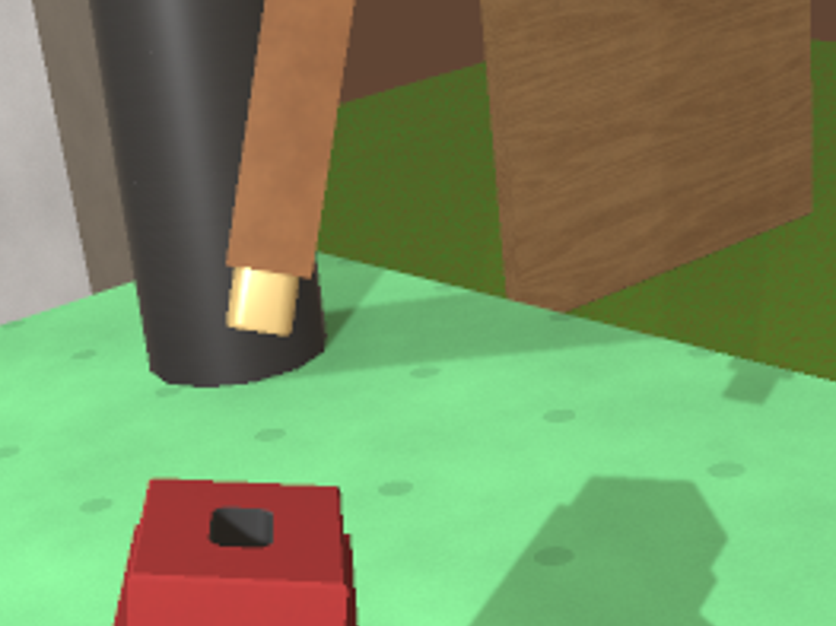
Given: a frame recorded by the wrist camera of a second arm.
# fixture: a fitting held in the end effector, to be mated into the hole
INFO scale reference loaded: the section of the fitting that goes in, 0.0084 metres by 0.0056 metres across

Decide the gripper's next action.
Swing the fitting's rear end 6° to the left and 15° toward the viewer, pivoting on its tip. Shift the fitting 0.7 mm to the left and 3.7 mm away from the viewer. Then slide it straight in.
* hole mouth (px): (241, 527)
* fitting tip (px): (257, 329)
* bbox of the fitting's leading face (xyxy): [227, 323, 289, 336]
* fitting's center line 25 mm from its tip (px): (301, 37)
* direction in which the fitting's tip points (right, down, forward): [-0.15, 0.98, 0.14]
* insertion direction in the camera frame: [-0.04, 0.91, 0.40]
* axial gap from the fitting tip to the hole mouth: 20.9 mm
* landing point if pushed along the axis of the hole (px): (248, 544)
